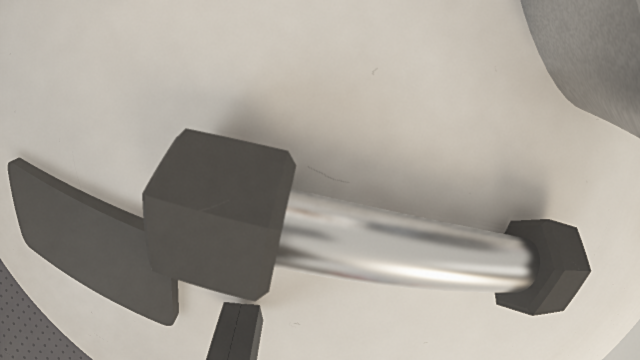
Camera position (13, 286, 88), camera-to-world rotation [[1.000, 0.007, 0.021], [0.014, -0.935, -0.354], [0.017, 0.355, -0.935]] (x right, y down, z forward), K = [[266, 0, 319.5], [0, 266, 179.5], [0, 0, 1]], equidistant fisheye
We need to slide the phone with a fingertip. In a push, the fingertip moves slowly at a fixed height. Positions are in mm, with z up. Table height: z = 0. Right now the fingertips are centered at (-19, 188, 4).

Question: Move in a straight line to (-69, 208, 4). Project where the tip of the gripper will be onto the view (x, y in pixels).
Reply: (143, 268)

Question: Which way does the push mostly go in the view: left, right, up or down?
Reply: left

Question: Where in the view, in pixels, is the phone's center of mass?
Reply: (76, 240)

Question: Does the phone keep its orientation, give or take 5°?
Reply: Yes.

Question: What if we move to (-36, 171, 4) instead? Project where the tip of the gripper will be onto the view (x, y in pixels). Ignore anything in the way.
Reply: (219, 327)
